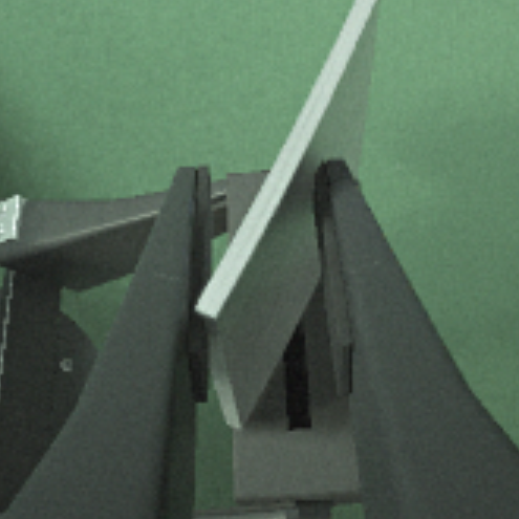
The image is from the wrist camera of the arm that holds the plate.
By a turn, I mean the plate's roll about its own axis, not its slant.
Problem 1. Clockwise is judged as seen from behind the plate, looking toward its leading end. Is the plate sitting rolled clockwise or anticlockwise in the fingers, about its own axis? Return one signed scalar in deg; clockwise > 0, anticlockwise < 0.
26

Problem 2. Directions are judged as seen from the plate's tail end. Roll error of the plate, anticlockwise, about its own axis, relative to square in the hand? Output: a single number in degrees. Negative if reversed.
-26

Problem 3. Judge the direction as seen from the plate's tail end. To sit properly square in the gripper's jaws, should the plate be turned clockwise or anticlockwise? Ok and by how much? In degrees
26° anticlockwise
